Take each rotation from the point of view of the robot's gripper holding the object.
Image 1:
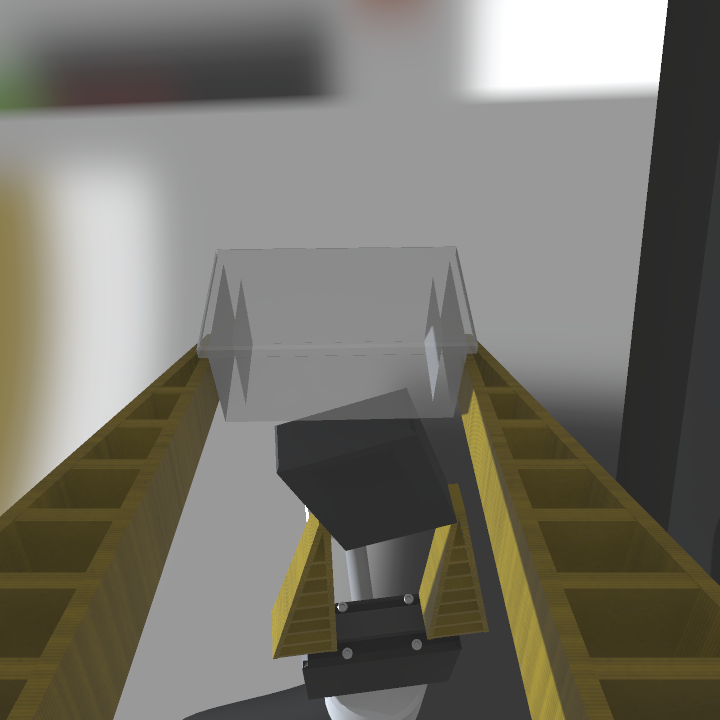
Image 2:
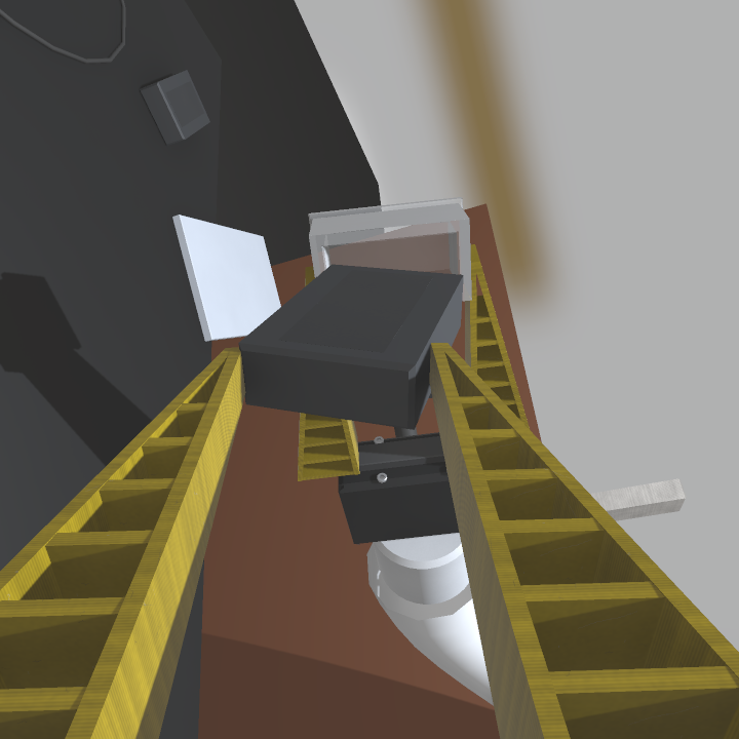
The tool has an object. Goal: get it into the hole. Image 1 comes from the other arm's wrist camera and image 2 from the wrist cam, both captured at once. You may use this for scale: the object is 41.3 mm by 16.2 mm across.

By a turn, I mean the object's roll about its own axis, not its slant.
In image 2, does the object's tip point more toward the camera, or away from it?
away

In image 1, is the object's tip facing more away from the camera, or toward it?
toward
